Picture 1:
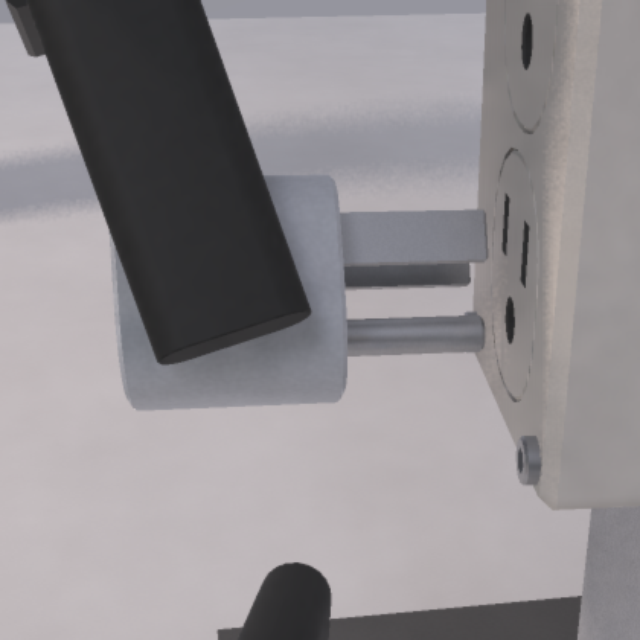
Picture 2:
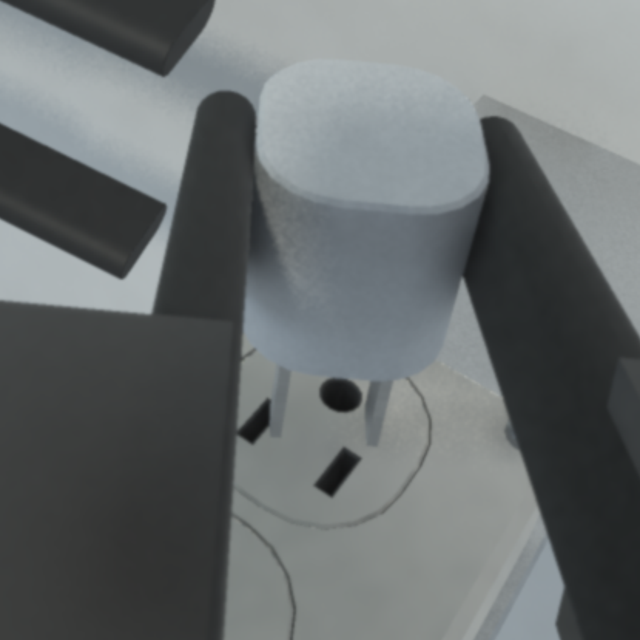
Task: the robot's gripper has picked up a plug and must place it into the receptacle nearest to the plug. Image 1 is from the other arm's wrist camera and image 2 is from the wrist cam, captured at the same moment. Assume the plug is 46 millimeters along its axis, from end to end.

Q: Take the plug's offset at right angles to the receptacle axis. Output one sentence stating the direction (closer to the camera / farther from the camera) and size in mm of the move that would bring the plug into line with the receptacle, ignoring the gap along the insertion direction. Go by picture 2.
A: Move it 1.3 mm closer to the camera.
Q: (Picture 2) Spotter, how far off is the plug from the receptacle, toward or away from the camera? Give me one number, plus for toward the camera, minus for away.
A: -1.3 mm
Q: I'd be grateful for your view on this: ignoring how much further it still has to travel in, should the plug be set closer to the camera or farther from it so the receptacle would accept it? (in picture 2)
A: closer
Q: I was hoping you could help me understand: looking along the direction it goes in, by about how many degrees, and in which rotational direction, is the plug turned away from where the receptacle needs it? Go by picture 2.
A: 32° counterclockwise
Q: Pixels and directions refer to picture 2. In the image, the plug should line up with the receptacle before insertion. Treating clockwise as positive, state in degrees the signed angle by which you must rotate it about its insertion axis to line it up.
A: +32°
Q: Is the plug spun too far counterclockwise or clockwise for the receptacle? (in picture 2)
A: Counterclockwise
